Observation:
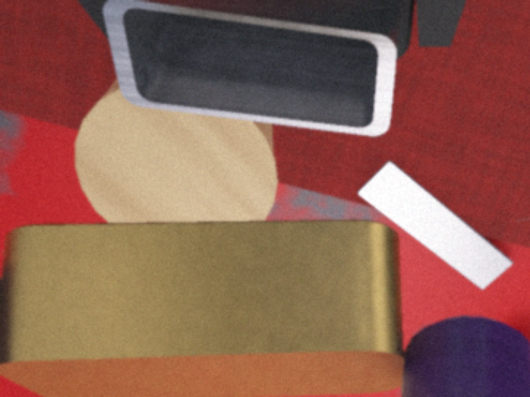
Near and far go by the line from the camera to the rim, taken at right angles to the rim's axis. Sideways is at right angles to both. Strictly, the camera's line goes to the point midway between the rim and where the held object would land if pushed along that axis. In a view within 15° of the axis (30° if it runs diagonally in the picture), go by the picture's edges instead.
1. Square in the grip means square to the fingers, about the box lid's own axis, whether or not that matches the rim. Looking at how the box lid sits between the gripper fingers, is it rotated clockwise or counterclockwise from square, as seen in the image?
Counterclockwise

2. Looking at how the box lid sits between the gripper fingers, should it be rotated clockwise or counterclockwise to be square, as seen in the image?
Clockwise

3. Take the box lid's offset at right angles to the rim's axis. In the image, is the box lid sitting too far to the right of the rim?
Yes

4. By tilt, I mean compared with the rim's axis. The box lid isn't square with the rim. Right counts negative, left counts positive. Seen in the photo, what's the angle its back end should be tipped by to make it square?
11°

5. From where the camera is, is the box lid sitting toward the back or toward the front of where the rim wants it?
back

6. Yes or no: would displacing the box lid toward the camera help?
Yes

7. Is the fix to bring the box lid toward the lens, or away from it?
Toward the lens, 2.6 mm.

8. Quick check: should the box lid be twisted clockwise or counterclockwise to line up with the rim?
clockwise

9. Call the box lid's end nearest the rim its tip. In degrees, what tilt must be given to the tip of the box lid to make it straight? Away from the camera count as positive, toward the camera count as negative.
+18°

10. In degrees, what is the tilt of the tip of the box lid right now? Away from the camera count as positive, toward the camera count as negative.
-18°
